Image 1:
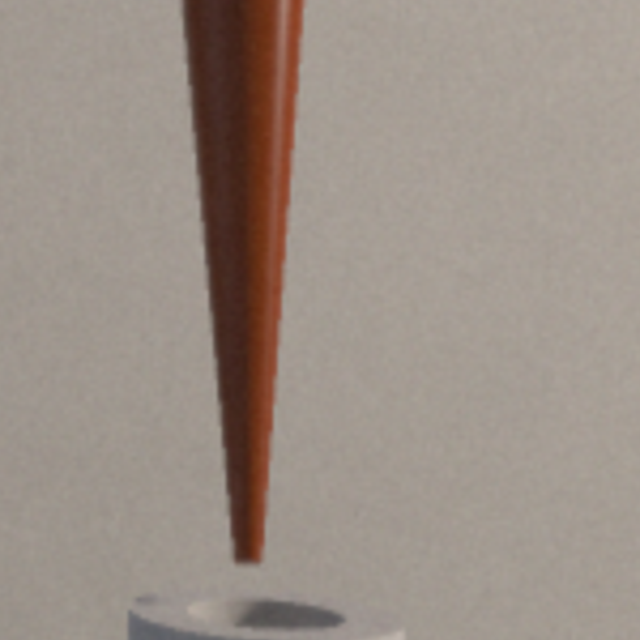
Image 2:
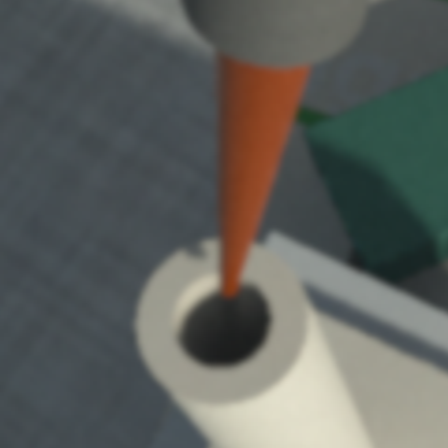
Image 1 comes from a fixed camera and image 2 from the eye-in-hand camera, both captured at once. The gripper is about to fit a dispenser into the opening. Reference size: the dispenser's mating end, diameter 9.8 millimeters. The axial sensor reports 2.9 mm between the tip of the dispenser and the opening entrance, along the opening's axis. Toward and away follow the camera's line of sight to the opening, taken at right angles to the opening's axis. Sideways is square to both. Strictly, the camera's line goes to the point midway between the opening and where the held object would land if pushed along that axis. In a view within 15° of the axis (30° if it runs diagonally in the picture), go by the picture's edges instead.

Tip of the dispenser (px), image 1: (248, 563)
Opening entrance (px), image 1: (266, 614)
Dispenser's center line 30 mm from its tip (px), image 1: (244, 137)
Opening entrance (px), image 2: (222, 320)
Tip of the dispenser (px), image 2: (228, 288)
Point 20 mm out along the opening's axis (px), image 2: (186, 262)
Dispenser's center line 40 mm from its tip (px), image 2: (265, 43)
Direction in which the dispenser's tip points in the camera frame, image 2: [-0.23, 0.67, 0.71]
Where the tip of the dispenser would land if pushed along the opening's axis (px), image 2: (232, 296)
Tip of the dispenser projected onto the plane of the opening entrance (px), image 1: (245, 606)
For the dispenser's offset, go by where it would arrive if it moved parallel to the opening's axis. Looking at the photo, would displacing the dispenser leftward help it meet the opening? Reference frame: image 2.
Yes
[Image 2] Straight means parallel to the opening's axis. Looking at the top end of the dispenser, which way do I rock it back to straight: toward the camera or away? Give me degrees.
Toward the camera, 7°
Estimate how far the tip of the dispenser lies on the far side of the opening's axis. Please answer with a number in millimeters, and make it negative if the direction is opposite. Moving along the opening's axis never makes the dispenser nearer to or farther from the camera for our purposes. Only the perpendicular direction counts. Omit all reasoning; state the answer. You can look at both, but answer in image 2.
1.8
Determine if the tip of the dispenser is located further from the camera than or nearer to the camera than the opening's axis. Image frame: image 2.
Further
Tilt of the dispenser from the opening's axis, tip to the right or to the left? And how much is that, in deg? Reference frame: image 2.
Left, 20°
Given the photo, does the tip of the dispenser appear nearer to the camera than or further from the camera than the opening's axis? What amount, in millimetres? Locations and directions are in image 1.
Further, 2.5 mm
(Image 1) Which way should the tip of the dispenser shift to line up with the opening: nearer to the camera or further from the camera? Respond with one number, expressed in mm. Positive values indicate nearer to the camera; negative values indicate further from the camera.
2.5
